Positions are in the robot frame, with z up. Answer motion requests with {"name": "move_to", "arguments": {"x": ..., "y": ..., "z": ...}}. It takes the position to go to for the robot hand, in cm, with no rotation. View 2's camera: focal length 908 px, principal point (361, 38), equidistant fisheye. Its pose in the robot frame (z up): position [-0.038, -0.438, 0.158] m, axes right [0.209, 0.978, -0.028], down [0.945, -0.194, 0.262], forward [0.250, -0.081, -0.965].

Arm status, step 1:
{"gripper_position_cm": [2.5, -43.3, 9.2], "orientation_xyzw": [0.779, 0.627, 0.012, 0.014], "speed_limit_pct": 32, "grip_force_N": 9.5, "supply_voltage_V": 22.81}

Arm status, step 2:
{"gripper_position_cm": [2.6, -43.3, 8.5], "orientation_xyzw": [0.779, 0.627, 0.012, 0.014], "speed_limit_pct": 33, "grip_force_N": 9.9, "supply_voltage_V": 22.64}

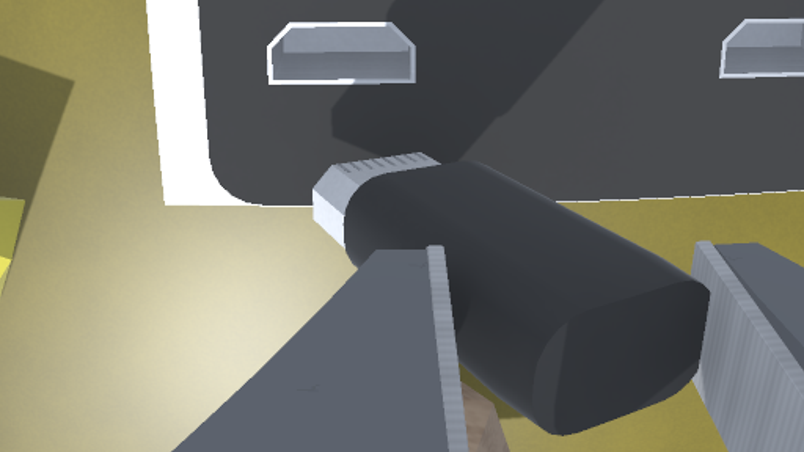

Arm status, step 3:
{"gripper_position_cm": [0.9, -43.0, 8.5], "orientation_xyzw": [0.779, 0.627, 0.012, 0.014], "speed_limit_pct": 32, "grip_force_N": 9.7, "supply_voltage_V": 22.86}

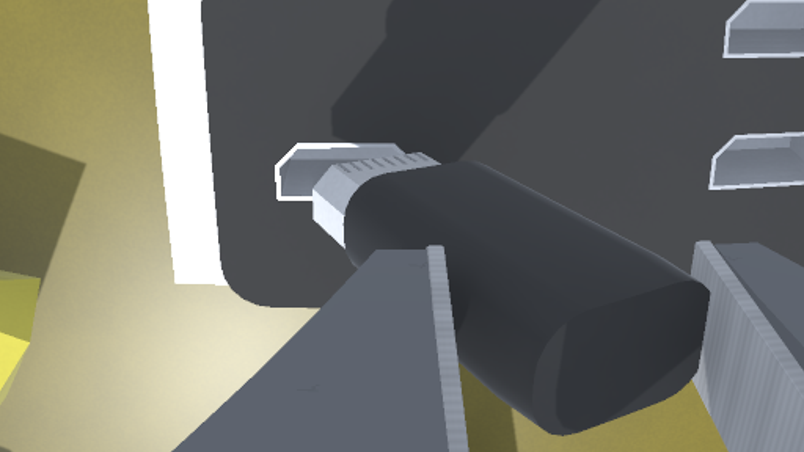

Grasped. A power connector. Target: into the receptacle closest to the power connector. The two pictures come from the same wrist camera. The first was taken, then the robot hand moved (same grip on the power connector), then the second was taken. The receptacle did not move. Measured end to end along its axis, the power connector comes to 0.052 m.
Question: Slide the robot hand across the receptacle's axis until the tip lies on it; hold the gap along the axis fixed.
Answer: {"name": "move_to", "arguments": {"x": 0.9, "y": -43.4, "z": 8.5}}
